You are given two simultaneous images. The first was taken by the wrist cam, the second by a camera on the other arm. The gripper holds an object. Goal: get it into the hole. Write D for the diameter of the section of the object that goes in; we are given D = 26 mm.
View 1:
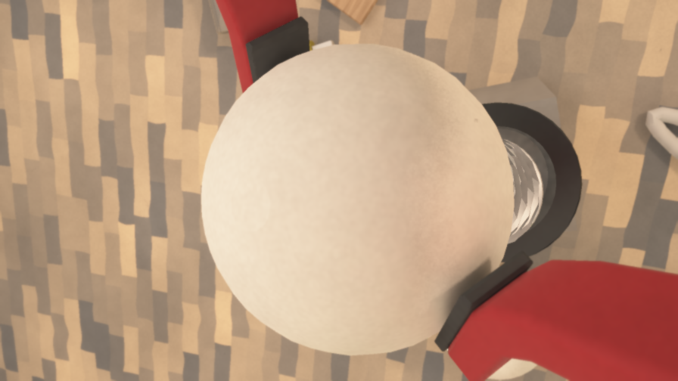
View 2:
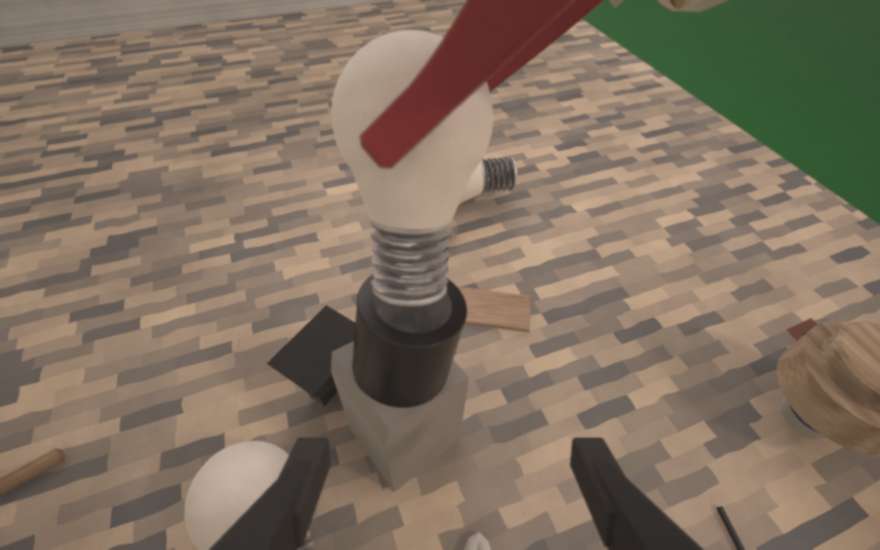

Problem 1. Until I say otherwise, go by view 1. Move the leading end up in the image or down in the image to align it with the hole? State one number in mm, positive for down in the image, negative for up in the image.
-1.5

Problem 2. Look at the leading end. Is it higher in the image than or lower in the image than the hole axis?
lower

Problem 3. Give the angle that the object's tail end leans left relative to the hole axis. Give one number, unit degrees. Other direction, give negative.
+20

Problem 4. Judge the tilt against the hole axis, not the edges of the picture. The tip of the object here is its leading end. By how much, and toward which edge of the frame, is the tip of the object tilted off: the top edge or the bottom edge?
3° toward the bottom edge
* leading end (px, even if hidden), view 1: (489, 191)
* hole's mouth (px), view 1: (495, 183)
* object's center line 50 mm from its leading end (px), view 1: (373, 197)
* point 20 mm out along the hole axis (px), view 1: (493, 190)
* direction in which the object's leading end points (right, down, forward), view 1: [0.58, -0.02, 0.81]
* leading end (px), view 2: (409, 289)
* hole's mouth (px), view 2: (413, 302)
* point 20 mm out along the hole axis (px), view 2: (421, 258)
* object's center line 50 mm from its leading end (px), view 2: (412, 137)
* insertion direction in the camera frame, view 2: [-0.17, 0.73, 0.66]
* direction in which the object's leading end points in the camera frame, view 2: [-0.04, 0.91, 0.40]
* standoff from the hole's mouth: 5.2 mm
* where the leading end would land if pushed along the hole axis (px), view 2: (407, 300)
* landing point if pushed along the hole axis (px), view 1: (489, 189)
